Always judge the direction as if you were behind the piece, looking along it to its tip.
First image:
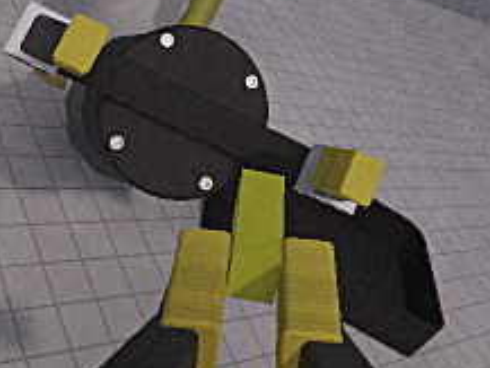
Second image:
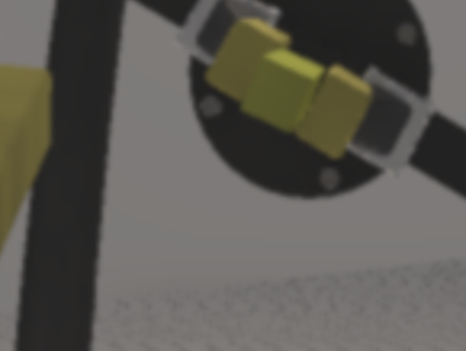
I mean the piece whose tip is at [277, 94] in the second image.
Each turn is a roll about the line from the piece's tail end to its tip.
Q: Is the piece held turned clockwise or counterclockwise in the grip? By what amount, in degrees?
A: Clockwise, 5.8 degrees
